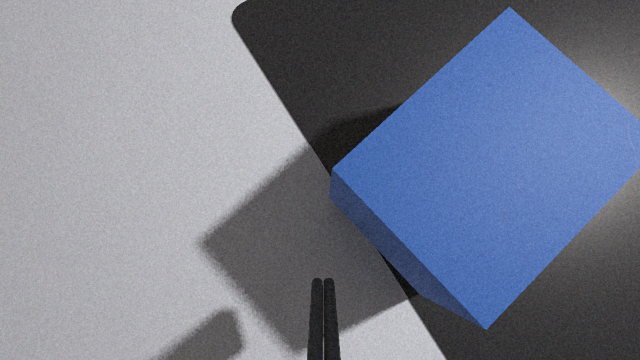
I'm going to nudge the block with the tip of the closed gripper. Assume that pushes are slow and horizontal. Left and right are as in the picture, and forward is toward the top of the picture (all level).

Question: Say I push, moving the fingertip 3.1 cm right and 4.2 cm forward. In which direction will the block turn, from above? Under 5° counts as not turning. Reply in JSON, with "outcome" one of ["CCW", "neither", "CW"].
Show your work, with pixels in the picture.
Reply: The push goes from (323, 304) to (418, 170).
In the picture, it goes mostly up.
The center of mass is at (456, 176). Projected to the push's height, it's at (467, 170).
The push's line passes left of the center of mass.
Pushing up, left of the center of mass, turns it clockwise.
Answer: {"outcome": "CW"}

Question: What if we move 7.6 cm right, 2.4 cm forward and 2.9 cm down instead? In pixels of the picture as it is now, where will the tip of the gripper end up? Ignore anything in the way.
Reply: (512, 229)
